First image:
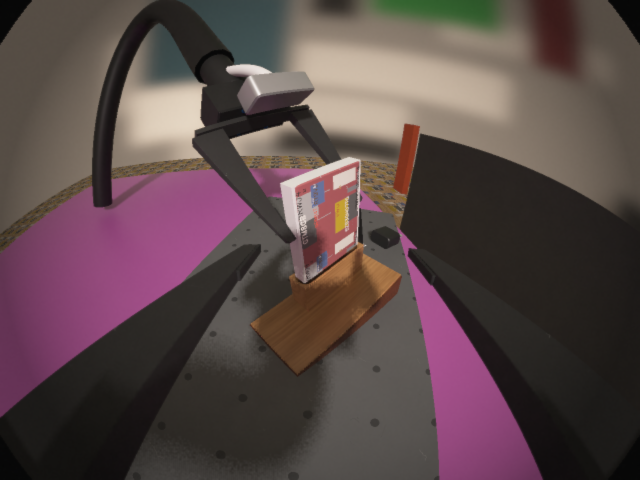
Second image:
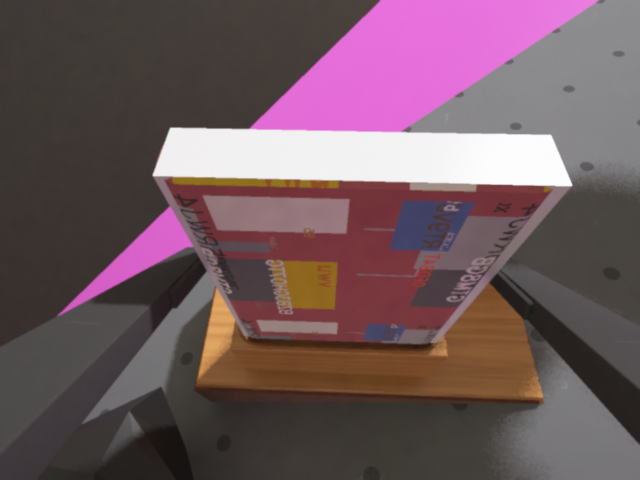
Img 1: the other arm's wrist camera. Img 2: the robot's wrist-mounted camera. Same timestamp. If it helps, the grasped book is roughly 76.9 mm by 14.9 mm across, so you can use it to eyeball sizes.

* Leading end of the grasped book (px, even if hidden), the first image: (328, 259)
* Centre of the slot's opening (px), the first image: (328, 259)
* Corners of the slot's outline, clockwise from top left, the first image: (293, 276), (347, 238), (359, 244), (305, 285)
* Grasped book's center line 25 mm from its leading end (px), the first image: (328, 239)
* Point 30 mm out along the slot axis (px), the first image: (328, 235)
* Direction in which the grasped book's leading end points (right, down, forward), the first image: [0.05, 0.79, 0.61]
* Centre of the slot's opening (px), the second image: (338, 324)
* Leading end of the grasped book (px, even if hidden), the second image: (338, 323)
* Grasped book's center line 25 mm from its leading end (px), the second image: (341, 298)
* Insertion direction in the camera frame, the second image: [0.01, 0.53, 0.85]
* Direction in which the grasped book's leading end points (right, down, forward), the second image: [0.01, 0.53, 0.85]
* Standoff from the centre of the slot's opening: 0.9 mm
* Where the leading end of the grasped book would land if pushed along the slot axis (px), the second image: (338, 324)
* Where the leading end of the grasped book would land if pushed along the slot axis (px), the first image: (328, 259)
